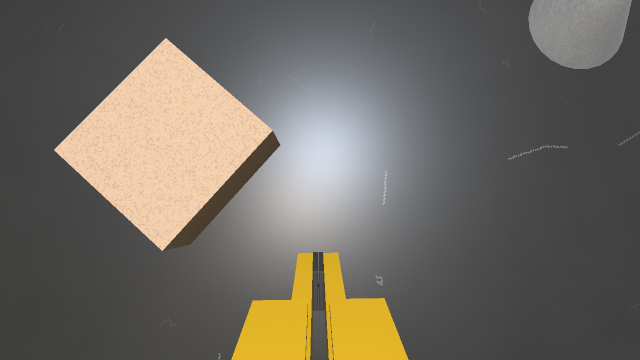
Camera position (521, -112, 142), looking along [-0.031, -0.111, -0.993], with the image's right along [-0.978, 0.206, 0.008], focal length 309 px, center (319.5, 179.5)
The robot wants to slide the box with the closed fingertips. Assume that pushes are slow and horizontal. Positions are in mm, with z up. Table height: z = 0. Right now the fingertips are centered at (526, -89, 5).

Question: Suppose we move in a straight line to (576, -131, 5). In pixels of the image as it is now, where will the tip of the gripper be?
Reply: (188, 198)

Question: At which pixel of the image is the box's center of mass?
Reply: (178, 147)

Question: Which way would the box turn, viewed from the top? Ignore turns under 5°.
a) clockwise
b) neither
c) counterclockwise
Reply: a

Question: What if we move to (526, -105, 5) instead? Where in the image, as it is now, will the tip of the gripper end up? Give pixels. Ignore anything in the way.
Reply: (310, 233)

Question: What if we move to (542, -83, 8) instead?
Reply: (284, 294)
